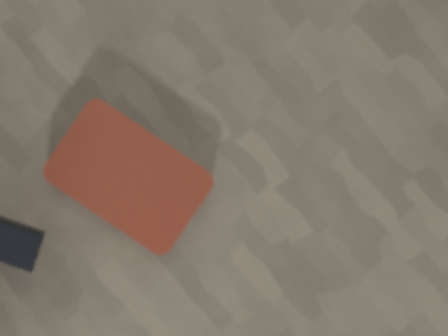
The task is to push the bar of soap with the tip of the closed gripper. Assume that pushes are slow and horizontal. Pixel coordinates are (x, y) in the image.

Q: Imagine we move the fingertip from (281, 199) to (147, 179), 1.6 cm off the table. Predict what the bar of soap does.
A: It slides along with almost no turn.
